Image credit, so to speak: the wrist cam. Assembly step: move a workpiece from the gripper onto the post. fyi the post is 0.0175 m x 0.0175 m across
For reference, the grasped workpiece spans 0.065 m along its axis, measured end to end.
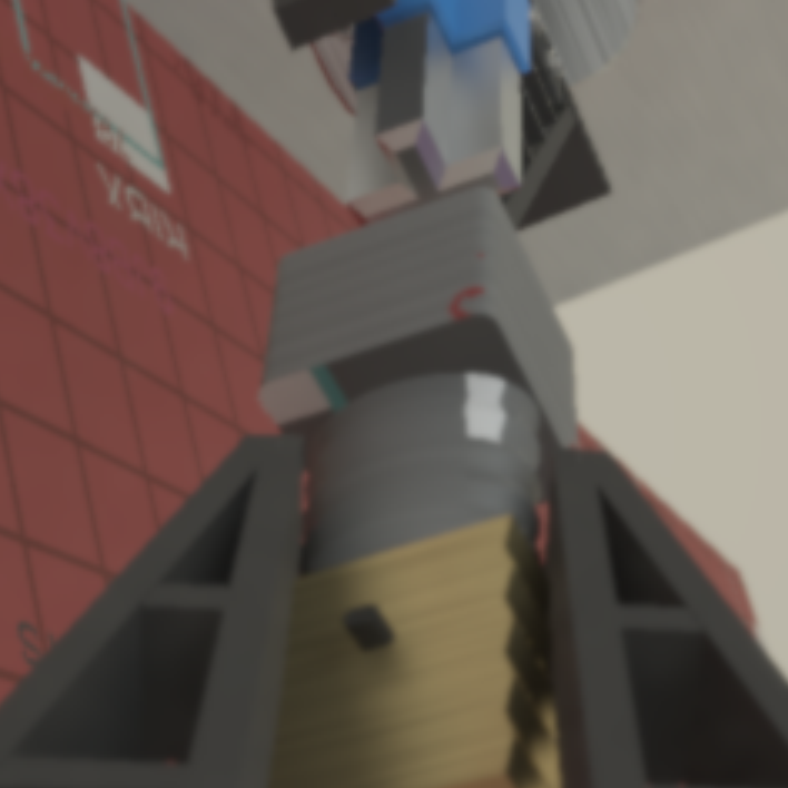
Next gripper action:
It's lined up and straight, so slide it straight on.

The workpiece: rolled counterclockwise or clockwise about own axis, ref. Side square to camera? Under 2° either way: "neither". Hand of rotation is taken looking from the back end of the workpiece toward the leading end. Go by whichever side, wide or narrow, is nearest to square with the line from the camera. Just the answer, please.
counterclockwise

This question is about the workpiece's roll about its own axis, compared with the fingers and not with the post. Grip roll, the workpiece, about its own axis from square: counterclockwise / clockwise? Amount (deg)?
counterclockwise, 26°

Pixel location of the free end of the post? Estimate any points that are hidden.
(433,202)

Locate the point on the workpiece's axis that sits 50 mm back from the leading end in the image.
(411,701)

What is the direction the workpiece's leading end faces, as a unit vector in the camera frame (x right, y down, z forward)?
[0.02, -0.65, 0.76]

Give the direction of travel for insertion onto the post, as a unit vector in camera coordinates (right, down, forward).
[0.02, -0.65, 0.76]

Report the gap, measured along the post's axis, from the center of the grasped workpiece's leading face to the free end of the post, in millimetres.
17.5 mm

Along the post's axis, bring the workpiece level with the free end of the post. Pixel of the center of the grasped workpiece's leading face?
(432,205)

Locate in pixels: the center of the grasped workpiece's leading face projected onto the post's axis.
(428,305)

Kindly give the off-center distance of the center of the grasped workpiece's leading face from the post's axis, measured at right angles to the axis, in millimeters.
0.3 mm
